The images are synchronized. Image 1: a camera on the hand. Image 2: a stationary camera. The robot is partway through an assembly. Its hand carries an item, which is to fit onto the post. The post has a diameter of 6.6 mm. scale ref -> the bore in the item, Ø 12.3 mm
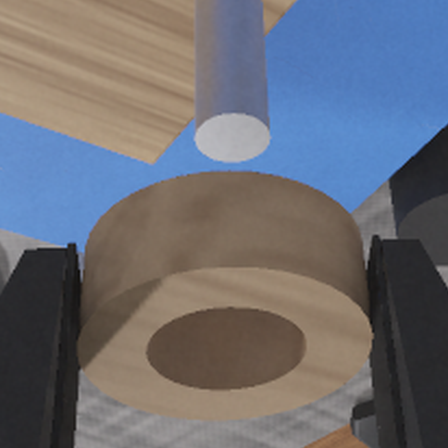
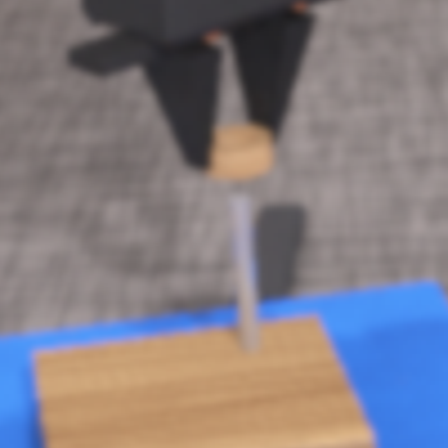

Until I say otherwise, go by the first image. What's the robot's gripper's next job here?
It's lined up and straight, so guide it straight on.
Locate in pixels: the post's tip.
(232, 138)
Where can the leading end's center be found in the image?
(226, 254)
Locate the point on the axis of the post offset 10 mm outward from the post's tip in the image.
(235, 230)
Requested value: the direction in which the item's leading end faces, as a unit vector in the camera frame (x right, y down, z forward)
[-0.11, -0.74, 0.66]
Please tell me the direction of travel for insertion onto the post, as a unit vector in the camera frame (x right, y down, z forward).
[-0.11, -0.74, 0.66]
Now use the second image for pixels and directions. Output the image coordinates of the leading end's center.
(236, 166)
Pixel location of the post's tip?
(239, 198)
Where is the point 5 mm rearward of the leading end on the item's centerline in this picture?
(235, 151)
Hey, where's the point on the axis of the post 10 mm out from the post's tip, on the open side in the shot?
(237, 169)
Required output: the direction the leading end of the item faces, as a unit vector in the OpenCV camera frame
[0.13, 0.90, 0.42]
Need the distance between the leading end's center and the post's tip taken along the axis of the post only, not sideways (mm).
12
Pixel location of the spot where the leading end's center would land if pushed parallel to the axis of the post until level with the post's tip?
(239, 200)
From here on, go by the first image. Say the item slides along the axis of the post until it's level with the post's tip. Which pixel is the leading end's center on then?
(223, 146)
